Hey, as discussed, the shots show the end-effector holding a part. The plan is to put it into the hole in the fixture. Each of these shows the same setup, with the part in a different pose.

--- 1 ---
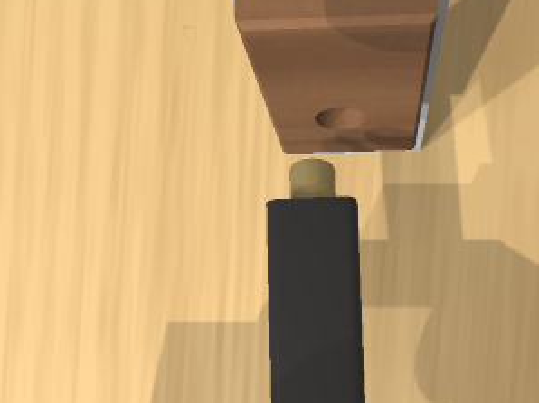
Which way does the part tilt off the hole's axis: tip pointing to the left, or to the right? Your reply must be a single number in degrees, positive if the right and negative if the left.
-1
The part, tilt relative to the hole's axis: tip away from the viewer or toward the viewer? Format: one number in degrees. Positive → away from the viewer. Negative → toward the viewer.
7
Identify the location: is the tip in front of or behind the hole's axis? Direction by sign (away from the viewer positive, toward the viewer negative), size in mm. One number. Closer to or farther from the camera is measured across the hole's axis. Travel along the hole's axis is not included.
-0.1

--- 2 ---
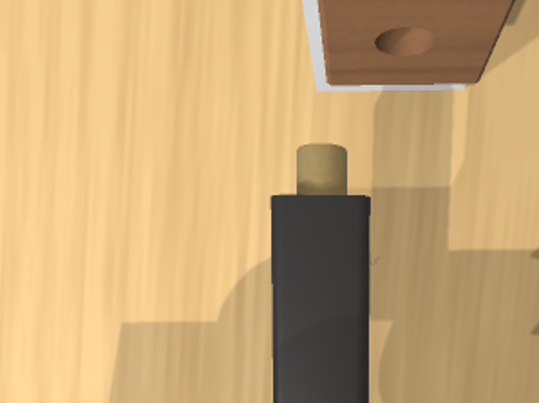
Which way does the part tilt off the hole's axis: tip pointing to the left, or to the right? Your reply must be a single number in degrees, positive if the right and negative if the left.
1
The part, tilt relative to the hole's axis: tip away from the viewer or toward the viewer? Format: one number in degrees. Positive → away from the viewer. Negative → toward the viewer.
-3
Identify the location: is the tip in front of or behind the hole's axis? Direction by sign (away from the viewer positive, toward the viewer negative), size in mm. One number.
3.1

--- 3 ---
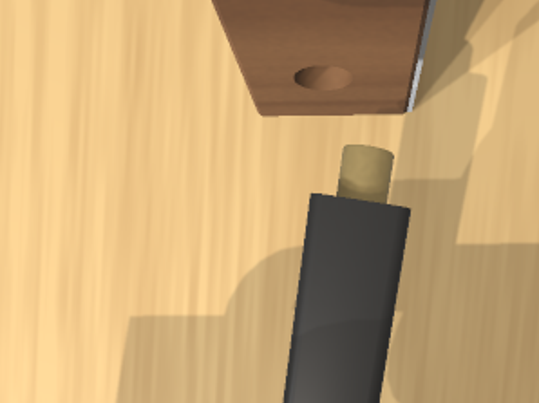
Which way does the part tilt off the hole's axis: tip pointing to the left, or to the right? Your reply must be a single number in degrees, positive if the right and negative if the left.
9
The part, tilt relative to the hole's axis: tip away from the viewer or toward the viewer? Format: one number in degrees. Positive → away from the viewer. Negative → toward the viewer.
-7
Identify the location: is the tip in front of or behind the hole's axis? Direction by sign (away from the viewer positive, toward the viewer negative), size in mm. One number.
-0.3

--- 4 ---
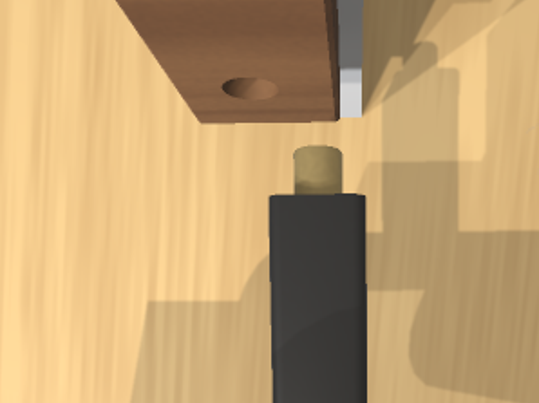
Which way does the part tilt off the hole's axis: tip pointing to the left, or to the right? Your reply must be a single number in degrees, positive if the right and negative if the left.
0
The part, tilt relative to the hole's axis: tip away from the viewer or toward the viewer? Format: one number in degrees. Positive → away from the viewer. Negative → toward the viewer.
0
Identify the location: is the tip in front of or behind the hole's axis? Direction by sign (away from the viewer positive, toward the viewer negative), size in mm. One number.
-1.2

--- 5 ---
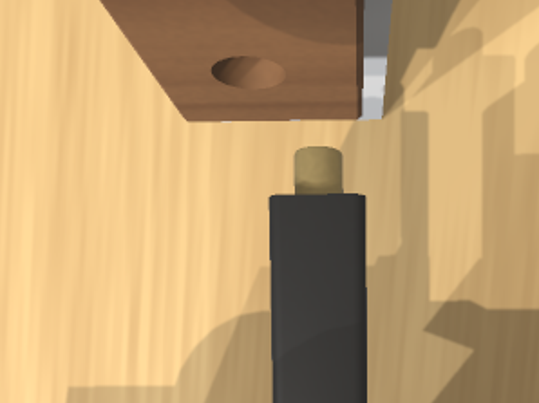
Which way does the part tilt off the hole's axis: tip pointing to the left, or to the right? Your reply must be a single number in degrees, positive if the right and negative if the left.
0
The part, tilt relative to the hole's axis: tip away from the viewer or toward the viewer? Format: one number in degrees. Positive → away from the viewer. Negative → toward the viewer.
0
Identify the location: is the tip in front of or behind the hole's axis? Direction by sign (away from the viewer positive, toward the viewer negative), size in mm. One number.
17.2

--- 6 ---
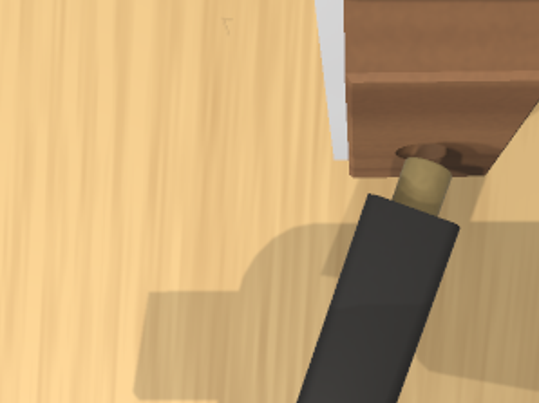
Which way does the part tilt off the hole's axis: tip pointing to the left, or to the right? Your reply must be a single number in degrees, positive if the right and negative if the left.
20
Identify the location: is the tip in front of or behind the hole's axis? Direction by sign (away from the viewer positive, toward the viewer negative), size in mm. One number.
-3.5

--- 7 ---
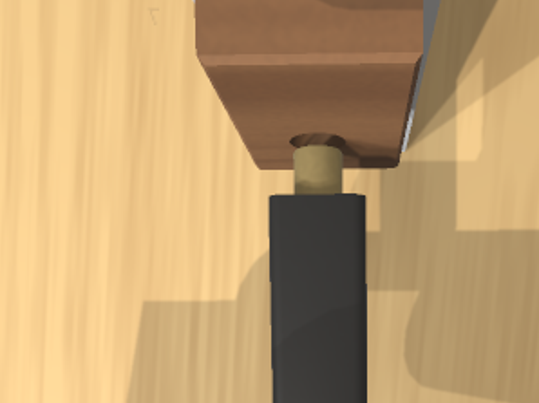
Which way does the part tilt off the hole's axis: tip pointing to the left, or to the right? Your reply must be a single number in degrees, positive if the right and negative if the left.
0
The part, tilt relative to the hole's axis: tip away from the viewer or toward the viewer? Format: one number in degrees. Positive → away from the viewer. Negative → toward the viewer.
0
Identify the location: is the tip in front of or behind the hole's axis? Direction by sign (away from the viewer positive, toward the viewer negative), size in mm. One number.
0.0
